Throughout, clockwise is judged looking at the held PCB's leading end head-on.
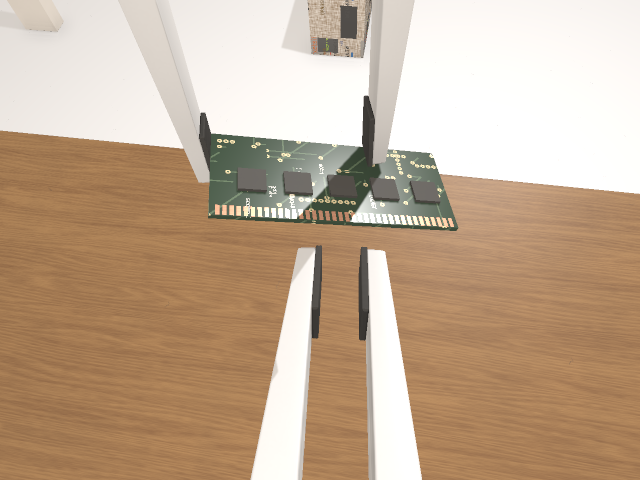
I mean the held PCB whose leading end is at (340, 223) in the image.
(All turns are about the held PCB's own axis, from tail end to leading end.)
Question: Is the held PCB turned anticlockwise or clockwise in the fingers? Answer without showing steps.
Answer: Clockwise
